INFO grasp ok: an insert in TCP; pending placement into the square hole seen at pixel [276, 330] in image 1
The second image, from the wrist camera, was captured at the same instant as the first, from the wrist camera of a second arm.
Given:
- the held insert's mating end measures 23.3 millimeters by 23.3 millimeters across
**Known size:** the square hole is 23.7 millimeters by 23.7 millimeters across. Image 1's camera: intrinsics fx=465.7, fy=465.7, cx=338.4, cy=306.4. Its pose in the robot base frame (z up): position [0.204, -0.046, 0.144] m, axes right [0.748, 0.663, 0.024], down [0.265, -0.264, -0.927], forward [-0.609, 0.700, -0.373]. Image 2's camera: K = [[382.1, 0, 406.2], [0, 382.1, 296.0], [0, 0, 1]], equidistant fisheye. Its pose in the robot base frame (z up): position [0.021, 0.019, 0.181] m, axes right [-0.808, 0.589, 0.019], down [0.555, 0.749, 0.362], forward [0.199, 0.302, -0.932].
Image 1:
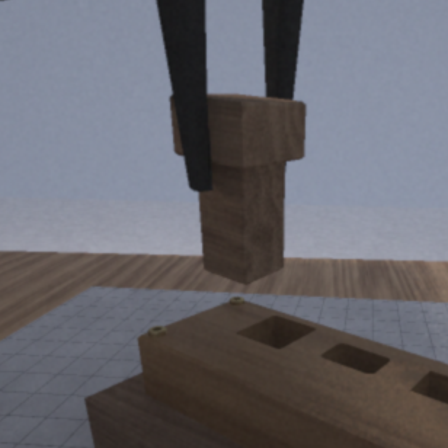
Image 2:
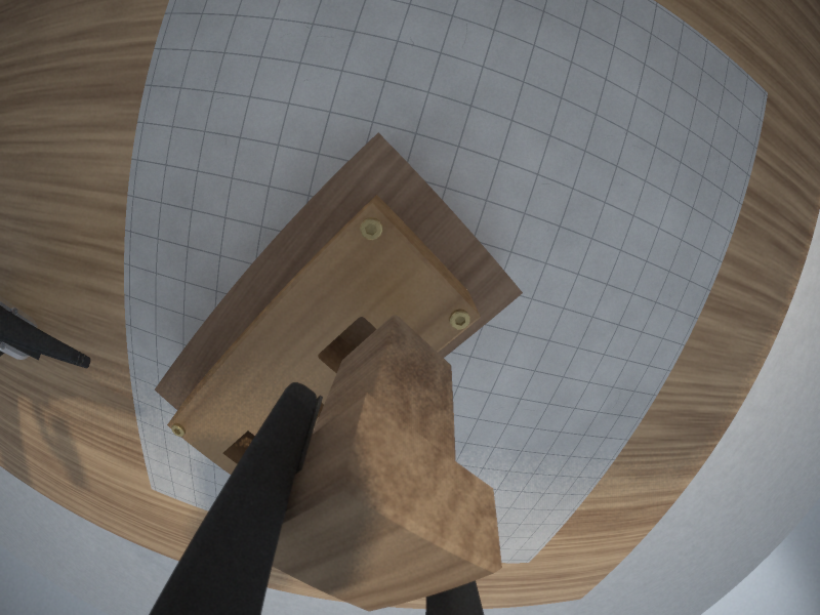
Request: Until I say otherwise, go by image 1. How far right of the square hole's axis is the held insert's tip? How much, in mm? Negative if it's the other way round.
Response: -12.0
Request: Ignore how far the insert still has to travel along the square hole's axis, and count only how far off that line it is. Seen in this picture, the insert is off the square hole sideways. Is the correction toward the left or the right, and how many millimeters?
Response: Toward the right, 12.0 mm
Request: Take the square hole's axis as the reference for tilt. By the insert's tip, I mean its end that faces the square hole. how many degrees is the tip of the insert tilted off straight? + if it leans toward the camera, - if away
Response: -5°
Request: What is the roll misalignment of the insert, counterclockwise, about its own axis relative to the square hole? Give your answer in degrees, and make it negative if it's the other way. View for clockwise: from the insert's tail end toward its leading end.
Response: 2
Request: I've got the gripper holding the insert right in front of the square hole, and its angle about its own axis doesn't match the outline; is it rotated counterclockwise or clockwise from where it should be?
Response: It's rotated 2° counterclockwise from where it should be.
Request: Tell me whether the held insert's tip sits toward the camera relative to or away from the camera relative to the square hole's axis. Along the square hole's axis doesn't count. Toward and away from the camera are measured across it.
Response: away
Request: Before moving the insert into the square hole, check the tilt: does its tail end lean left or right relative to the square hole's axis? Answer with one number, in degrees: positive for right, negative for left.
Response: 2
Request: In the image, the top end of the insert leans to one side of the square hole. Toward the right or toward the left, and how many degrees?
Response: Toward the right, 2°
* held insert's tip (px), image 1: (244, 270)
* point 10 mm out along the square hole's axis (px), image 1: (276, 308)
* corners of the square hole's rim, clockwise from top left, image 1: (234, 333), (274, 314), (317, 328), (279, 349)
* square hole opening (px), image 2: (362, 357)
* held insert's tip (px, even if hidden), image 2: (396, 363)
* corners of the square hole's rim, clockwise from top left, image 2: (316, 356), (361, 314), (409, 359), (363, 395)
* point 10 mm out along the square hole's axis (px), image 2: (359, 373)
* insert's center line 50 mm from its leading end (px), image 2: (370, 504)
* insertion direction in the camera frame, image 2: [-0.02, -0.36, 0.93]
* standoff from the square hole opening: 22.4 mm
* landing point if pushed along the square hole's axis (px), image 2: (396, 329)
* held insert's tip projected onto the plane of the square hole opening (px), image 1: (247, 320)
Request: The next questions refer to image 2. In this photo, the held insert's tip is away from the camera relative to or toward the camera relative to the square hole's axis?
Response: toward
